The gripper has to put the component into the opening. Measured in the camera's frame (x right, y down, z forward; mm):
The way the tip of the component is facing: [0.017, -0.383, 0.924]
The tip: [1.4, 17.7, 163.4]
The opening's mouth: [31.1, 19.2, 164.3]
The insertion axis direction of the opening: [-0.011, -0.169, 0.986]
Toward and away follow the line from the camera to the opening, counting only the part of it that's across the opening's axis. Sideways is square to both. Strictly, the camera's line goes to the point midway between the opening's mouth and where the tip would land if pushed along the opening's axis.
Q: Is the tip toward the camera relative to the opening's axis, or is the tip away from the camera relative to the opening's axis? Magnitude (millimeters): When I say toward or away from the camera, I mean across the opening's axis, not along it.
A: toward, 12.4 mm
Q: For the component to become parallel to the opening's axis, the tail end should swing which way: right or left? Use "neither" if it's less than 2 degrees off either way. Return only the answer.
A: right
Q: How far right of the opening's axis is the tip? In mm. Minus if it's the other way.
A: -27.1
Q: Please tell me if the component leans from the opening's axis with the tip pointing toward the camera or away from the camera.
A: toward
